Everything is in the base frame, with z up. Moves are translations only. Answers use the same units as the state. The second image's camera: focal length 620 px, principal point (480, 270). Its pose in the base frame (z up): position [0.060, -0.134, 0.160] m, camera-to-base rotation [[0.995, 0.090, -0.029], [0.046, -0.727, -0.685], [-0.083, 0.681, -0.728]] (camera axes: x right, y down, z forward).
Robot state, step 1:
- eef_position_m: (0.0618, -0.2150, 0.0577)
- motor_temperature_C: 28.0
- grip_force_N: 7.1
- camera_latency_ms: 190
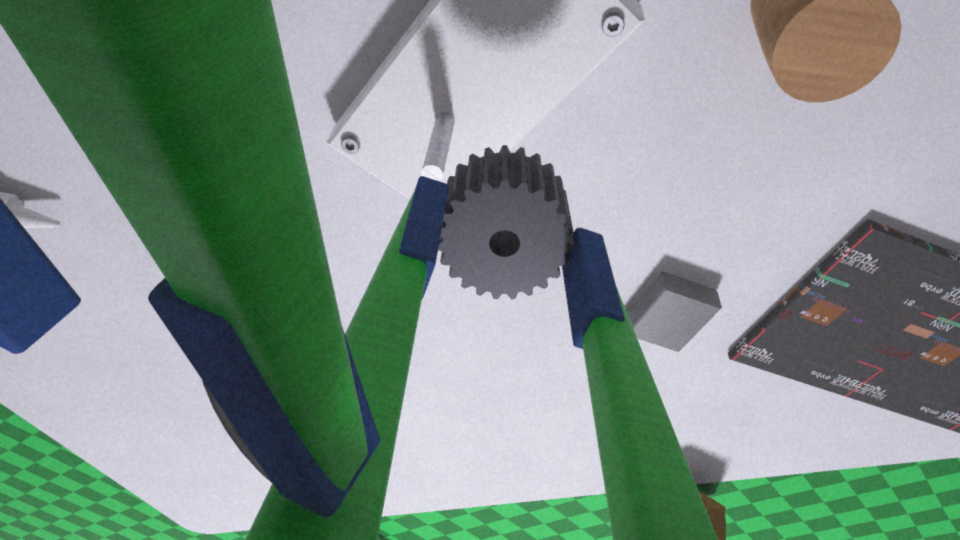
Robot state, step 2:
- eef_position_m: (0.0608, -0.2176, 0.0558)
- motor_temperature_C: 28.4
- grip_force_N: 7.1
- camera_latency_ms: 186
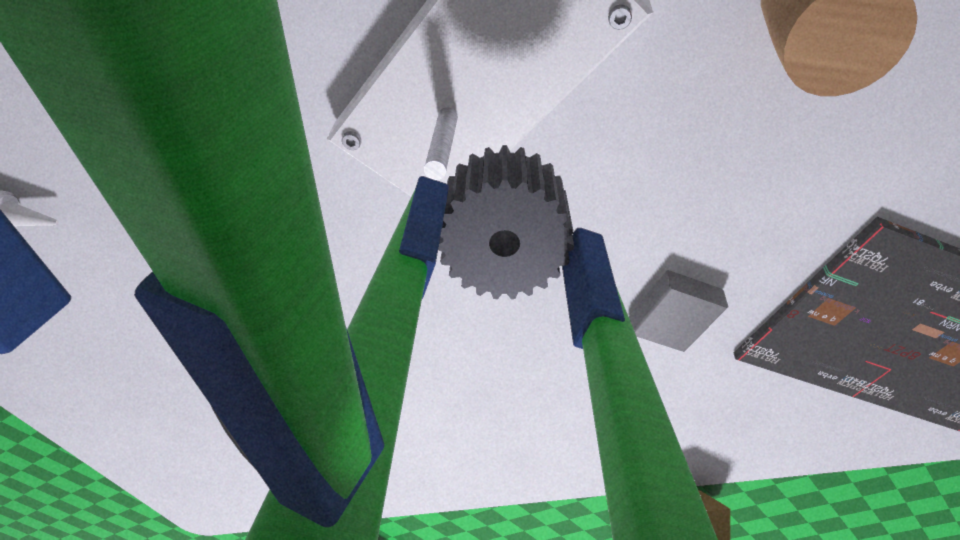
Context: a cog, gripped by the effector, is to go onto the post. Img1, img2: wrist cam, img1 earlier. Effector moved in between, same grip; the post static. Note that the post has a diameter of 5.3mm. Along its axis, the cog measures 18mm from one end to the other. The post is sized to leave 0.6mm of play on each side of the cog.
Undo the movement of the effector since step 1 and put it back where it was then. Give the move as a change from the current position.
(0.0010, 0.0026, 0.0019)
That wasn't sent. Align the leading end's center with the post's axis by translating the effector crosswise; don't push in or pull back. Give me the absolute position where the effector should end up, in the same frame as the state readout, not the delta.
(0.0436, -0.2156, 0.0558)
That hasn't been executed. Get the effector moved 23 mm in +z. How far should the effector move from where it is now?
(0.0000, 0.0000, 0.0230)
